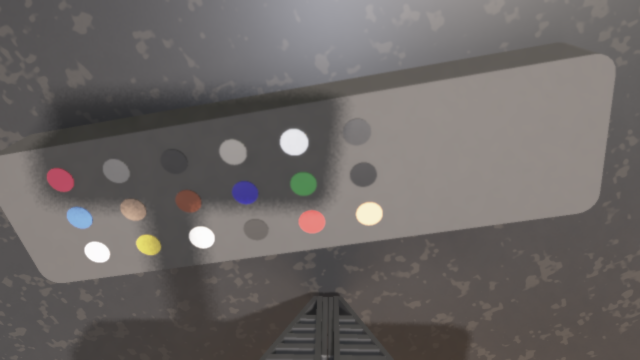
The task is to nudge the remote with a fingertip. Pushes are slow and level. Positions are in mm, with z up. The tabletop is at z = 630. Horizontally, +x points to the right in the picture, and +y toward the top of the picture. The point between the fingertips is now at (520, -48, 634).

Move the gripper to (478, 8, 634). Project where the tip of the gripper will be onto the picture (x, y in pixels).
(184, 157)

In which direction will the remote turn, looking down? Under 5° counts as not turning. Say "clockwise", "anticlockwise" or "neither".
clockwise
